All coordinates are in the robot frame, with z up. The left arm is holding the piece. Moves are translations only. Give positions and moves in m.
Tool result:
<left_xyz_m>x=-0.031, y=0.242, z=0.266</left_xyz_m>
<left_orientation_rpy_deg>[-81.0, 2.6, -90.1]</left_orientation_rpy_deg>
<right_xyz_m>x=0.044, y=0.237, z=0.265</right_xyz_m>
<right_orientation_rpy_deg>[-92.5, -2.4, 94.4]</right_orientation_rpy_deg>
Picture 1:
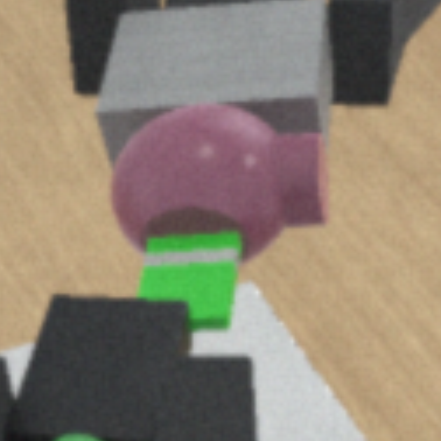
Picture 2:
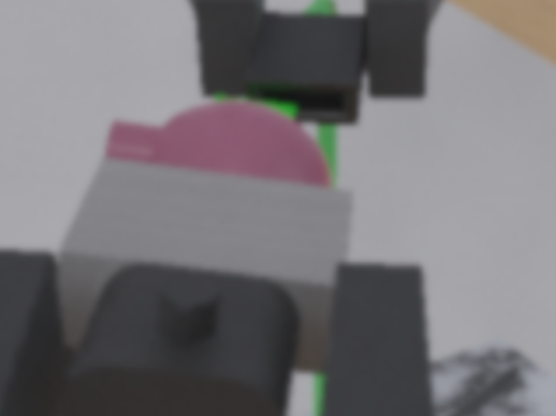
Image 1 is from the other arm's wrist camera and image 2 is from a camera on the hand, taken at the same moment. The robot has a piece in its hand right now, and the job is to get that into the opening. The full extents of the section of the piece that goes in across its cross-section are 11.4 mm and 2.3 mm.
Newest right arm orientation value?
[-92.5, -2.4, 94.4]
